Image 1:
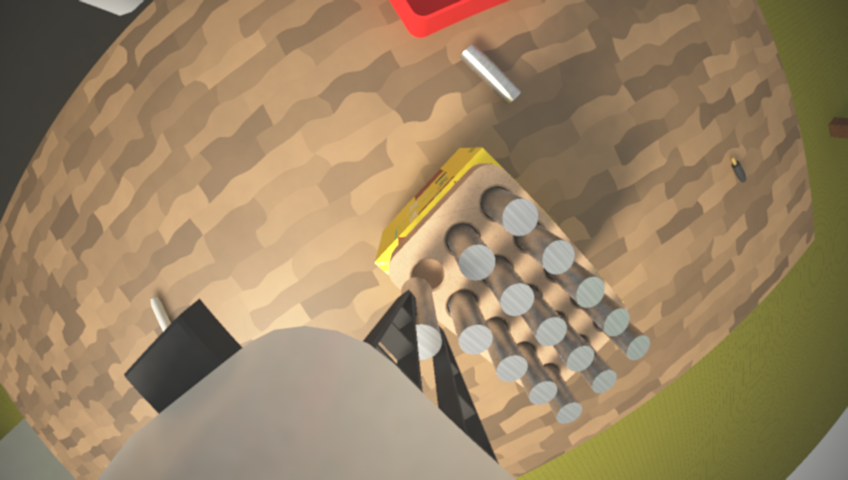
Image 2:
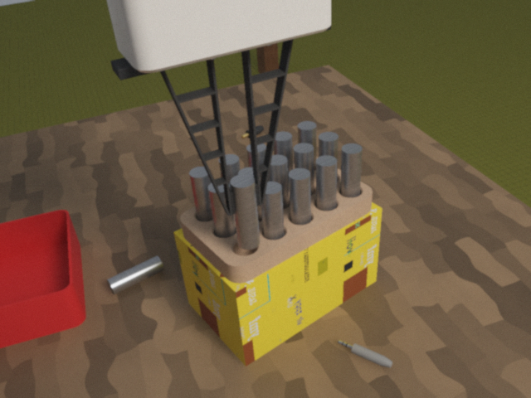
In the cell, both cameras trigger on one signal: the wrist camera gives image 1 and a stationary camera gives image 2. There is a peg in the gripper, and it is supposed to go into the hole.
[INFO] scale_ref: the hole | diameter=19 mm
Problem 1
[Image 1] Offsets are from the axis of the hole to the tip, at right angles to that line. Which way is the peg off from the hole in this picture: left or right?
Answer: left
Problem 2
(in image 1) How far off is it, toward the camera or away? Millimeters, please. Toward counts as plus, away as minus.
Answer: -4.5 mm
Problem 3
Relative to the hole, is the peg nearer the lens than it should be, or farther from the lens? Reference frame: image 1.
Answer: Farther
